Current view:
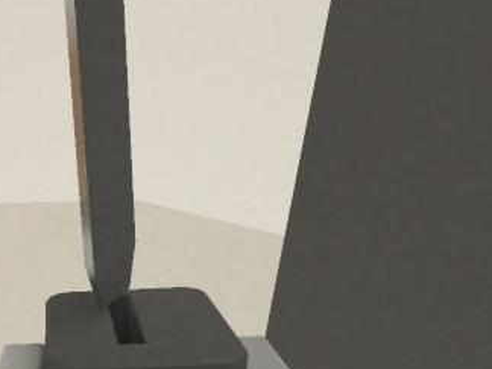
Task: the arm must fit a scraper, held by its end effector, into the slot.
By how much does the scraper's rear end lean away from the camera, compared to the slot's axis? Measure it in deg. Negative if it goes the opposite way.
3
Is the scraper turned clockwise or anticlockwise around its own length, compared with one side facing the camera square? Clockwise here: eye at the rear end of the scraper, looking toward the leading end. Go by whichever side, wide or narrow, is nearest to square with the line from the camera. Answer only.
clockwise
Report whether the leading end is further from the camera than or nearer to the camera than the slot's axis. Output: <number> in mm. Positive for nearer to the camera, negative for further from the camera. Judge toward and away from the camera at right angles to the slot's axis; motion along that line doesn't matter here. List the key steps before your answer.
Leading end at [115, 297], slot at [123, 316]
Gap along the axis ≈ 2.0 mm
Pushed straight in, it lands at [115, 308]
Its miss has a component of 7.9 px further from the camera
Scale that way ≈ 1.65 px/mm
Offset = 7.9 / 1.65 = 4.8 mm
Answer: -4.8
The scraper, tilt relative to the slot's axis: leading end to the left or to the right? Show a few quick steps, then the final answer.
Leading end at [115, 297]
30 mm back along its center line: [103, 115]
If it were straight, that would be at [111, 115]
The difference has a component of 7.4 px to the left
At about 6.15 px/mm, that's 7.4 / 6.15 = 1.2 mm
Its rear end leans asin(1.2 / 30) = 2° that way, so its leading end points to the right
Answer: right
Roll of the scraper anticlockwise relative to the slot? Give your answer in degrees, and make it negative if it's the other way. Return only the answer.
-21
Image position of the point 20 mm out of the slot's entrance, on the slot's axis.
[122, 197]
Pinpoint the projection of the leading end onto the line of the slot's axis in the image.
[123, 305]
